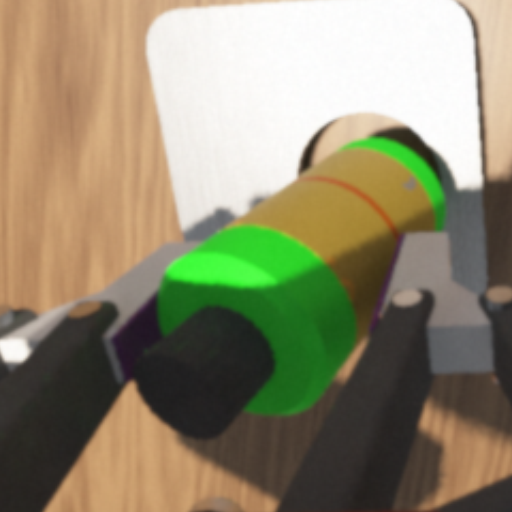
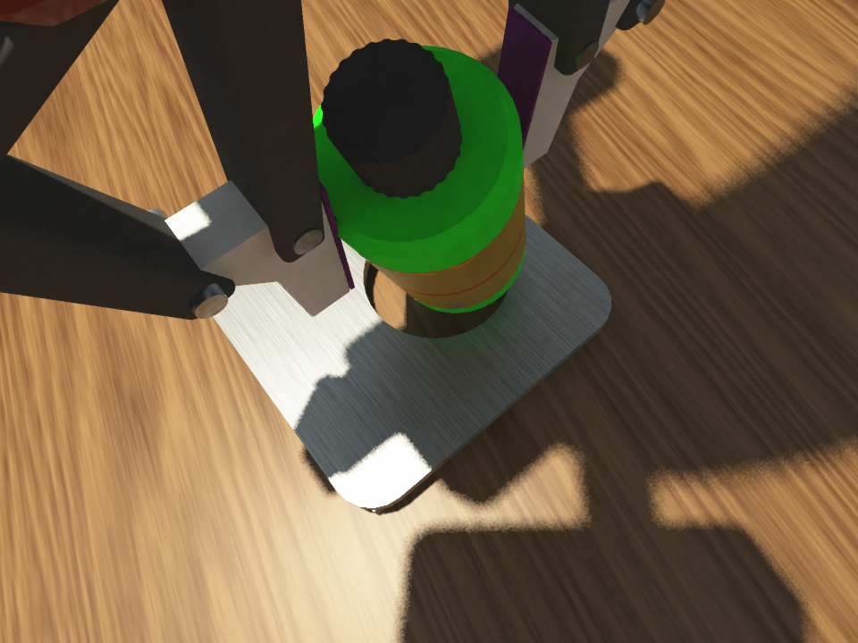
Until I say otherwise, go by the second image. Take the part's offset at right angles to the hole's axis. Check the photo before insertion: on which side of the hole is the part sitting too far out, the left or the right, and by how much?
The right, 6 mm

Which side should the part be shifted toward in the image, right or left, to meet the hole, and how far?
Left, 6 mm

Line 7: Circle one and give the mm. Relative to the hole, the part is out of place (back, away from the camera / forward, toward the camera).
Back, away from the camera, 2 mm

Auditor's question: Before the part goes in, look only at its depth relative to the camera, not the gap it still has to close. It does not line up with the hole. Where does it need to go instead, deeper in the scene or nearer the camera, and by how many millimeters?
Nearer the camera, 2 mm

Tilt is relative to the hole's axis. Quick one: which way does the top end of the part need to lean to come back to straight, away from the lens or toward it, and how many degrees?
Away from the lens, 17.5°

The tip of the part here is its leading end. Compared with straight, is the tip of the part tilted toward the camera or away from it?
The tip is tilted 17.5° away from the camera.

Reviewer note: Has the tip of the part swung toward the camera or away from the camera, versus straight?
The tip has swung 17.5° away from the camera.

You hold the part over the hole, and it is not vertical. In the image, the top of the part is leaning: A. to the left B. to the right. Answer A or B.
A

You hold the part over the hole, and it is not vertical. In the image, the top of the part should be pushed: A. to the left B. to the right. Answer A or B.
B
